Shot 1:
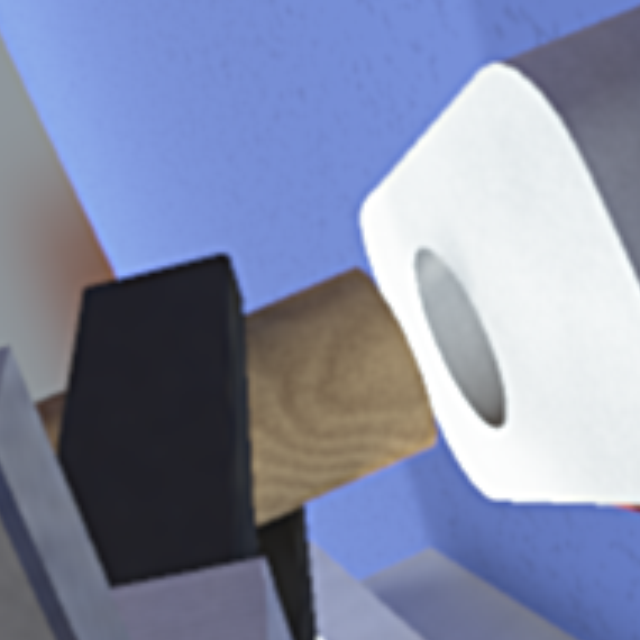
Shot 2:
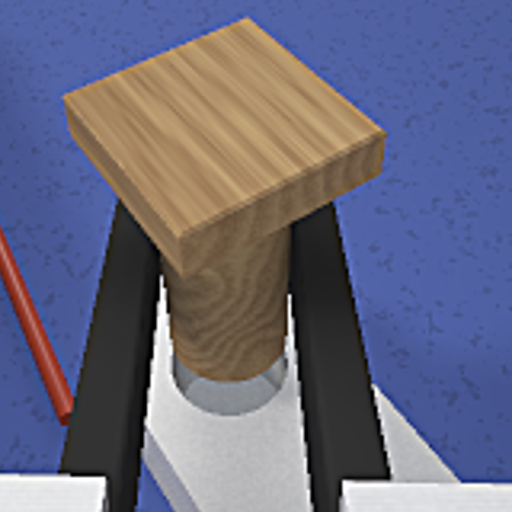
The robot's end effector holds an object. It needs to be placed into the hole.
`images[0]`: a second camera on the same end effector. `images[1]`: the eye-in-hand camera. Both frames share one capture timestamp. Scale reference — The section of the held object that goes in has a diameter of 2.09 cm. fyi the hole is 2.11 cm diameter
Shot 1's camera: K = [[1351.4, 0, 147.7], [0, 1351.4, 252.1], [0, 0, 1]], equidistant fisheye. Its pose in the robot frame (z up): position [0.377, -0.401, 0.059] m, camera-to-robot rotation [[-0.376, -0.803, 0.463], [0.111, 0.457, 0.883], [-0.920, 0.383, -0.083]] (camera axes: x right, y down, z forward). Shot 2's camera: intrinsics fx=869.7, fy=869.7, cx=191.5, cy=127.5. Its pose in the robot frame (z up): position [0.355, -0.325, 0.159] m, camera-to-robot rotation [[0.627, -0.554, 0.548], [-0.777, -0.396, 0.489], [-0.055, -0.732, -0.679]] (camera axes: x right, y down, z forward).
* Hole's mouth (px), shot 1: (458, 339)
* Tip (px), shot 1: (392, 356)
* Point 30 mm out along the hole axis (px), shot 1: (198, 454)
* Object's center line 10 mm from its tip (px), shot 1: (306, 394)
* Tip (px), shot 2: (228, 330)
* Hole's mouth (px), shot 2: (229, 362)
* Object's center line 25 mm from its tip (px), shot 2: (224, 239)
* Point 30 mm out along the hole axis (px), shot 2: (224, 257)
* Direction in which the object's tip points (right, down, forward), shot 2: [0.05, 0.73, 0.68]
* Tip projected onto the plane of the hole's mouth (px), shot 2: (229, 352)
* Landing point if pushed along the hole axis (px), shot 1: (450, 330)
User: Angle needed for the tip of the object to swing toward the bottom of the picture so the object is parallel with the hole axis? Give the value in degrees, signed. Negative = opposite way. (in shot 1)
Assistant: 0
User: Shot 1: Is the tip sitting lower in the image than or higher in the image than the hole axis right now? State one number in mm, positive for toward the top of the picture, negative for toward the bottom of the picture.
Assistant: 1
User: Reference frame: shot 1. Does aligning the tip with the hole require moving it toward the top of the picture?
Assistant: No
